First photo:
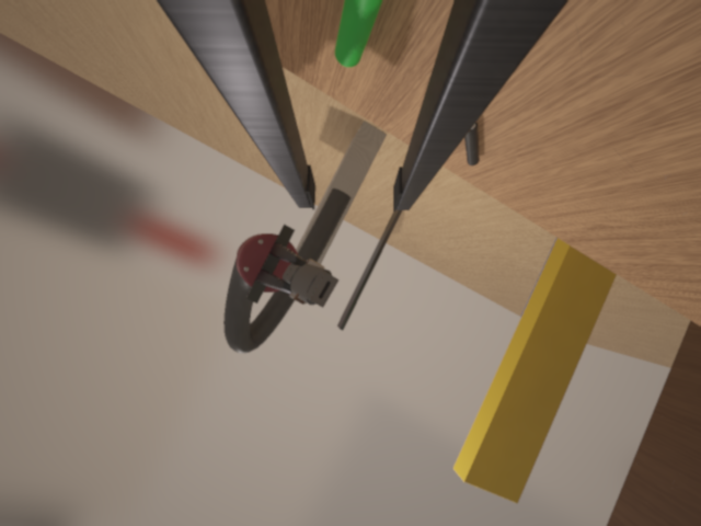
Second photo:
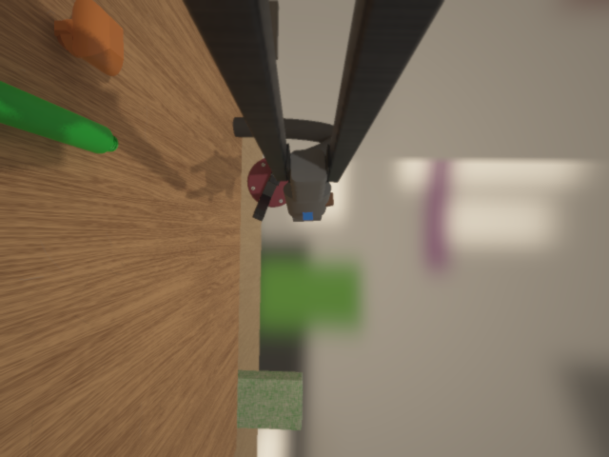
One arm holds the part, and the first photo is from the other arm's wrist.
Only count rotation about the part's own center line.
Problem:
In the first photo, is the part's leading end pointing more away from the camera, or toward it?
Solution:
toward
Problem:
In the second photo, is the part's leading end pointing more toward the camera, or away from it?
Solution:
away
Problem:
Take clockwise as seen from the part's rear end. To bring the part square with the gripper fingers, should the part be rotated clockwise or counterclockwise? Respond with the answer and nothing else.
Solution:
clockwise
